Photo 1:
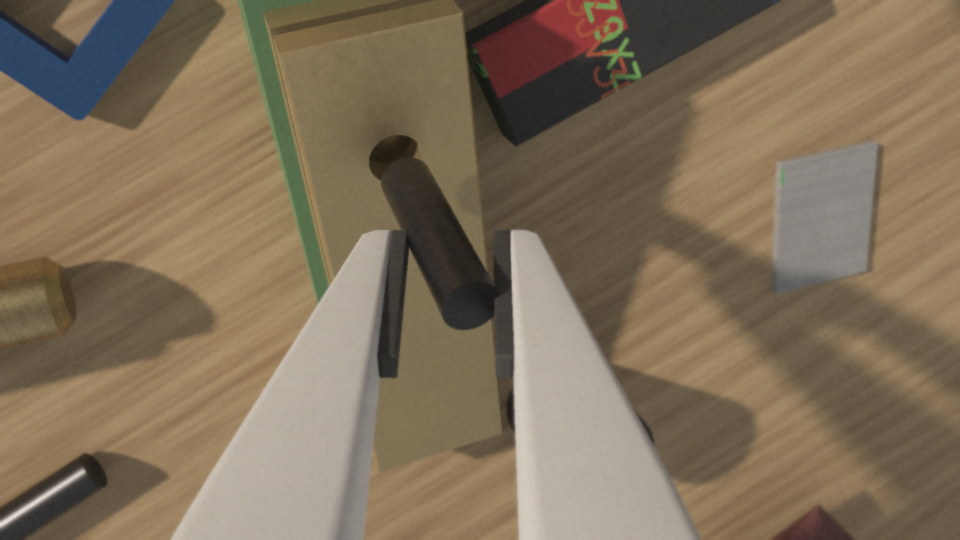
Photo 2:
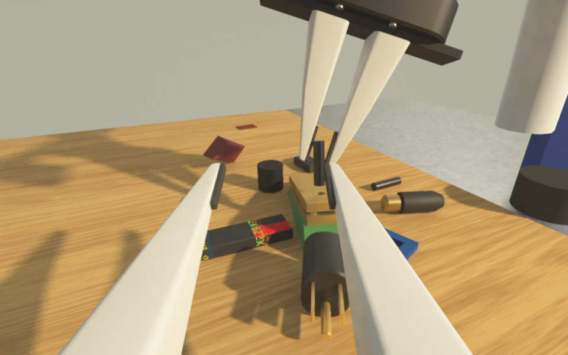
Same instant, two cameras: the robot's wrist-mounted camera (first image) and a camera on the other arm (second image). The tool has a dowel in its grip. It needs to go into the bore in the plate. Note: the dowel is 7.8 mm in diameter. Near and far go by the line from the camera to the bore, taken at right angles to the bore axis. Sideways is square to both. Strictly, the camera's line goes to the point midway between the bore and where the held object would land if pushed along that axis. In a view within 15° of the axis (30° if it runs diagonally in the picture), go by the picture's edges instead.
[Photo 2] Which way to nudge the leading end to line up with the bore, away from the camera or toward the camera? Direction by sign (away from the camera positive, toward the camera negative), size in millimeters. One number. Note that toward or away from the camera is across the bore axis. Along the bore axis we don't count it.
0
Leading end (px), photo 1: x=406, y=180
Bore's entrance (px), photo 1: x=395, y=159
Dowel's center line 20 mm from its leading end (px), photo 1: x=445, y=257
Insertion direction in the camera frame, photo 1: [-0.32, -0.59, 0.74]
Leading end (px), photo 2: x=319, y=185
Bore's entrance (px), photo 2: x=319, y=193
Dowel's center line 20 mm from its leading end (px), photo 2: x=318, y=156
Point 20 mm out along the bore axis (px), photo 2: x=319, y=165
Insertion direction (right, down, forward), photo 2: [0.04, 0.98, 0.21]
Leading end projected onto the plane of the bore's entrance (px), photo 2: x=319, y=193
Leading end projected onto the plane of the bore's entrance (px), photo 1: x=395, y=160

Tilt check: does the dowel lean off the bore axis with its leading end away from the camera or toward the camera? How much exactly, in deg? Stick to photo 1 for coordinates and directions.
0.0°
